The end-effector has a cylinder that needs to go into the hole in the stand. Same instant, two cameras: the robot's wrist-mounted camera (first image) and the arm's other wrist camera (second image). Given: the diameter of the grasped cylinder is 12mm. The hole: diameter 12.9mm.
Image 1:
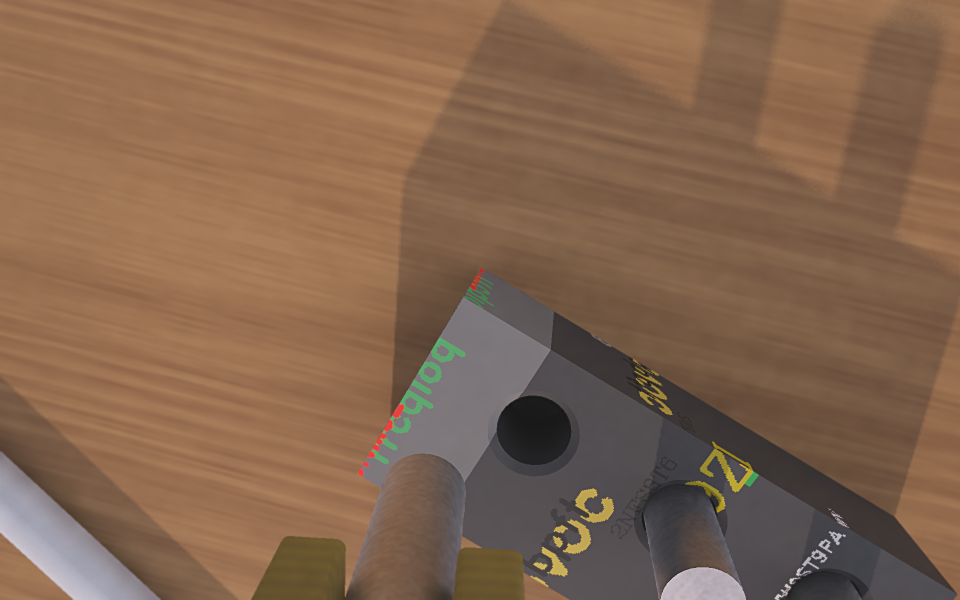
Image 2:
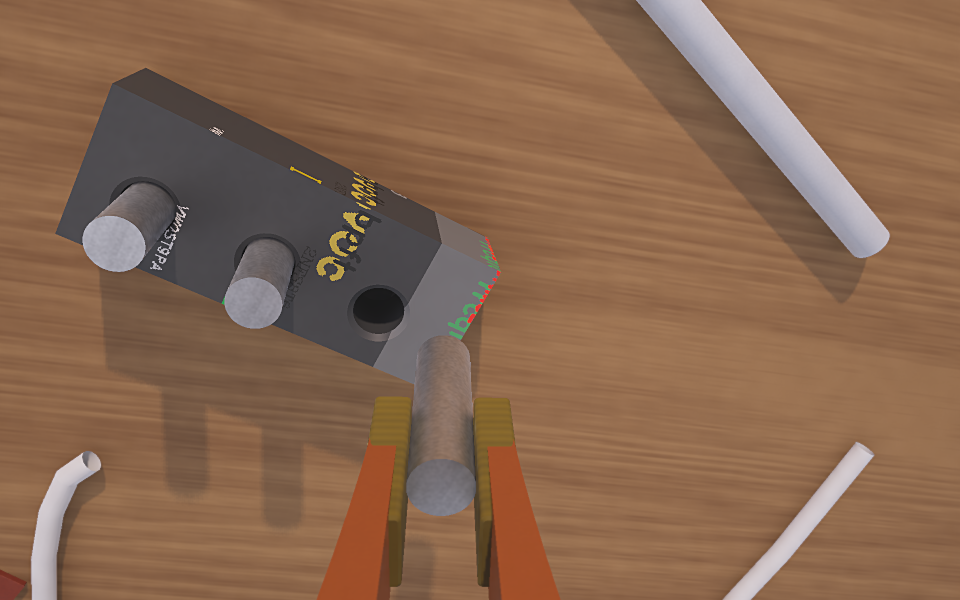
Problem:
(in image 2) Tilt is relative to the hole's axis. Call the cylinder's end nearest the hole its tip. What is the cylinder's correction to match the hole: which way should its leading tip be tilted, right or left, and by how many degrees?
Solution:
Left, 4.9 degrees

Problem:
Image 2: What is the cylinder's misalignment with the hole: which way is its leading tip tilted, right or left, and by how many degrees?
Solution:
Right, 4.9 degrees

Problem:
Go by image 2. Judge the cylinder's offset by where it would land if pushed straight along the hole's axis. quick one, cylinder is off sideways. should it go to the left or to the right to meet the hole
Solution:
to the left

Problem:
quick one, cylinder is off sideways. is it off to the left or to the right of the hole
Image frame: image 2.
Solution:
to the right

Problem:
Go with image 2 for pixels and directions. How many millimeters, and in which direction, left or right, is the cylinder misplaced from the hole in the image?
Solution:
14.4 mm, right

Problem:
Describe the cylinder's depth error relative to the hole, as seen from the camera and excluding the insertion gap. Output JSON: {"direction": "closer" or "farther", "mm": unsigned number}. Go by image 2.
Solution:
{"direction": "farther", "mm": 1.2}

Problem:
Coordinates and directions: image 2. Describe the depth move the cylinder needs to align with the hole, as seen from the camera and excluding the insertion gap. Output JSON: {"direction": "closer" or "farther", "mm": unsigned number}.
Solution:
{"direction": "closer", "mm": 1.2}

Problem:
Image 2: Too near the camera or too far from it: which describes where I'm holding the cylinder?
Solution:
Too far from it.
